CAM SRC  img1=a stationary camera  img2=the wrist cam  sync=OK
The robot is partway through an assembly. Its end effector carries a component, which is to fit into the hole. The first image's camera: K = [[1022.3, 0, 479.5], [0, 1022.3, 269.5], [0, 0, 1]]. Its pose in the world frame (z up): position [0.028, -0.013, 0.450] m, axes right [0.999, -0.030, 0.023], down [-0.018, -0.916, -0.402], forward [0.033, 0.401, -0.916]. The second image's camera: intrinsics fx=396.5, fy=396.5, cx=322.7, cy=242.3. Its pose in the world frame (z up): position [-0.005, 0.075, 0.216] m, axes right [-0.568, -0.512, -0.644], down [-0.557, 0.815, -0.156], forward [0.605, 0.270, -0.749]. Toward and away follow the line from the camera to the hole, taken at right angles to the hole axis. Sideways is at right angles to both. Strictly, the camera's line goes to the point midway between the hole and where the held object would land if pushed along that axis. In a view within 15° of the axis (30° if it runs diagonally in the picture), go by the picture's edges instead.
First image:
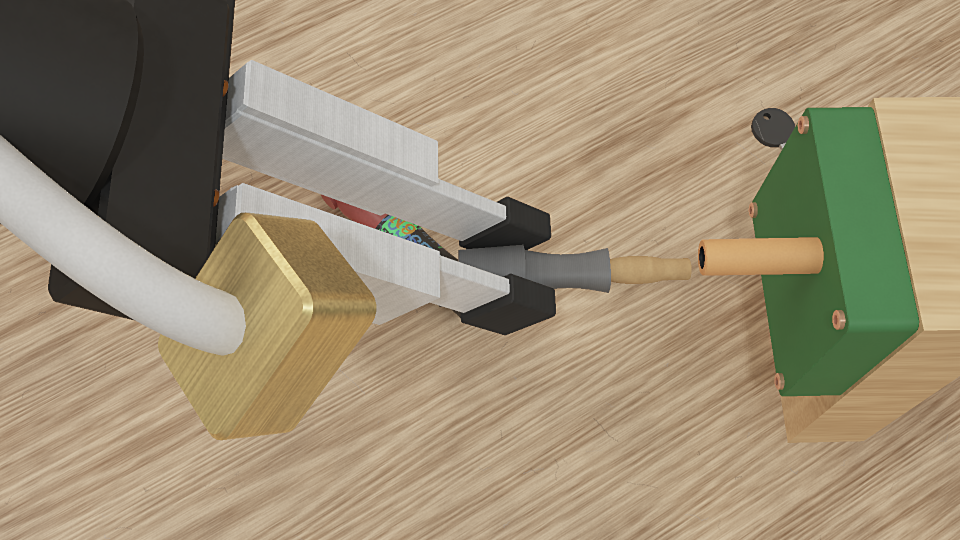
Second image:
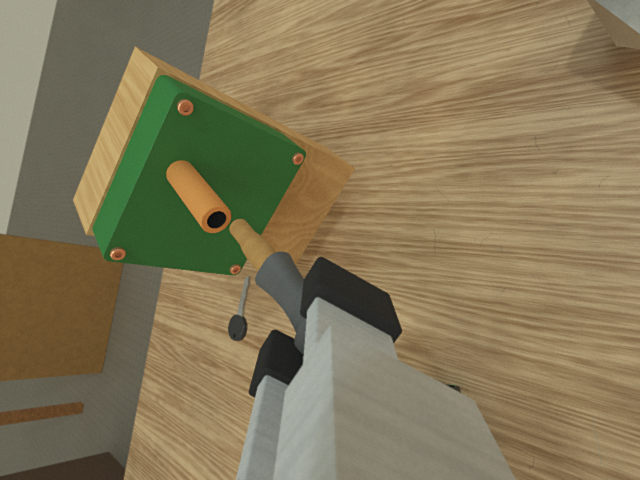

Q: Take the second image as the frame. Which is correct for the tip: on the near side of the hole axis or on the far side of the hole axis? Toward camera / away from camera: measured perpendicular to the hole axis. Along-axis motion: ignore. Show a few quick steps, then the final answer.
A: The second image: tip at (238, 226), hole at (216, 220)
The first image: tip at (689, 269), hole at (701, 257)
Let g be the gap along the axis, d the offset away from the second image's camera, and s the offset to the right in the second image
s ≈ 4.9 mm
In the second image it looks 7.0 mm out along the axis: 0.65 g + 0.76 d - 0.02 s = 7.0
In the first image it looks 4.5 mm out along the axis: 0.97 g + 0.24 d + 0.03 s = 4.5
Solving: g = 2.8 mm, d = 7.0 mm
=> far side
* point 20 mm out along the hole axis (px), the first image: (644, 258)
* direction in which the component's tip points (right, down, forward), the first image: [1.00, -0.02, 0.03]
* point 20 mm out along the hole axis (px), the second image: (239, 249)
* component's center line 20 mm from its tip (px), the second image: (261, 255)
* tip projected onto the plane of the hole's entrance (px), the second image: (234, 222)
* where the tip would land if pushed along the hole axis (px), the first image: (696, 268)
